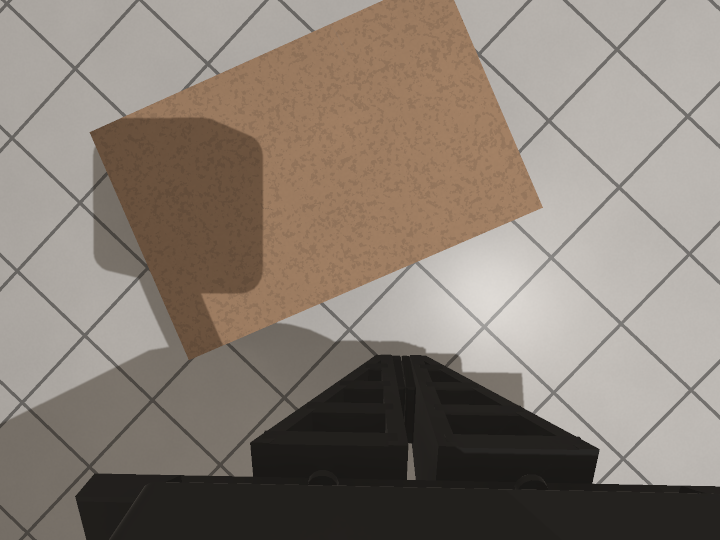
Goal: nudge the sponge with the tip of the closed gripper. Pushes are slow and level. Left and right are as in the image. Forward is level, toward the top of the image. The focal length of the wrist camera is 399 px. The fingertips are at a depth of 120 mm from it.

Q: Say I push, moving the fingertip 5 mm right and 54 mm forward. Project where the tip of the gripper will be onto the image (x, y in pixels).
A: (418, 199)

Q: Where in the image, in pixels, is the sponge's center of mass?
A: (320, 180)

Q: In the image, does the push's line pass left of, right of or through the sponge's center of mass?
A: Right of it

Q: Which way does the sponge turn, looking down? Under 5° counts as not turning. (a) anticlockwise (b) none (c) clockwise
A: a

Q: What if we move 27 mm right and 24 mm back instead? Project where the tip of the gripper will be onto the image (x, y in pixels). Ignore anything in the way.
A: (491, 460)
